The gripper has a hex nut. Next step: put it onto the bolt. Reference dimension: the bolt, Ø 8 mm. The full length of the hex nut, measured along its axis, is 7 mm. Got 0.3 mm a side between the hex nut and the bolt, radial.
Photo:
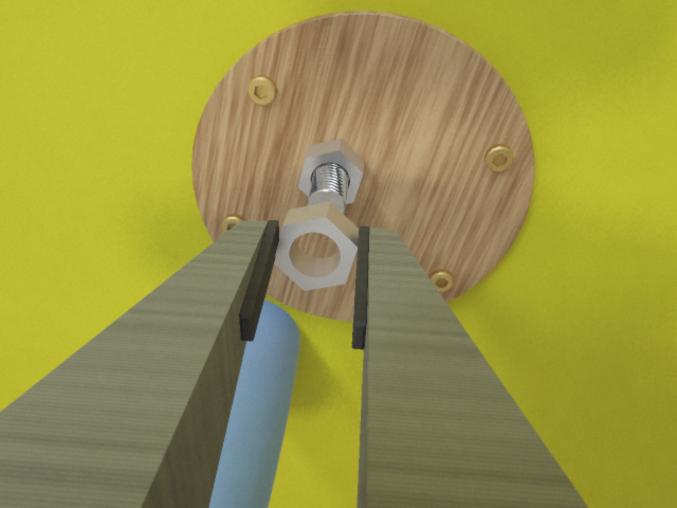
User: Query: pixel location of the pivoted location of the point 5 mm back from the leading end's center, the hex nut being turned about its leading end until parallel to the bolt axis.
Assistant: (316, 252)
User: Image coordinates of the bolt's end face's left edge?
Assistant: (307, 203)
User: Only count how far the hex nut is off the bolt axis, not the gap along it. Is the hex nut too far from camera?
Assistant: No
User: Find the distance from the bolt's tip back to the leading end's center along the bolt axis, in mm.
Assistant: 15.2
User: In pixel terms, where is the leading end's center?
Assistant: (319, 237)
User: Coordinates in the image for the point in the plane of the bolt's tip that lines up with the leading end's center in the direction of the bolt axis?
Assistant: (326, 196)
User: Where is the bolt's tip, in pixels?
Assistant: (326, 206)
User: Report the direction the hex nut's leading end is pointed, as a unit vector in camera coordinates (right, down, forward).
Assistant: [0.09, -0.47, 0.88]
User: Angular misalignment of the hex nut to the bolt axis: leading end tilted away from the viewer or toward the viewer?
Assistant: Away
